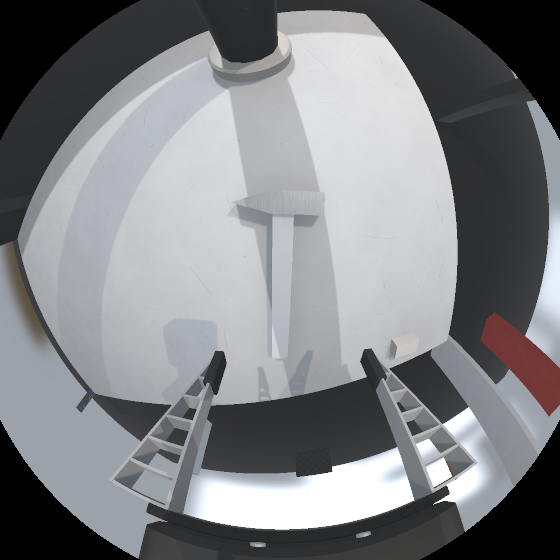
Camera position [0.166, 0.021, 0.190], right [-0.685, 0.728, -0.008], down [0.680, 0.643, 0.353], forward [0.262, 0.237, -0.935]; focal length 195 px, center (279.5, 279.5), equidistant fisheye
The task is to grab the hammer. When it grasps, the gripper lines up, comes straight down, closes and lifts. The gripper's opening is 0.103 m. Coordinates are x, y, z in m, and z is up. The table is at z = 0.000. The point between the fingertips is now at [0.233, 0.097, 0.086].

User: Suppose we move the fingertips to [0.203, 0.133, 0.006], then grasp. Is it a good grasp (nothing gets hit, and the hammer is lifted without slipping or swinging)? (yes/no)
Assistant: no
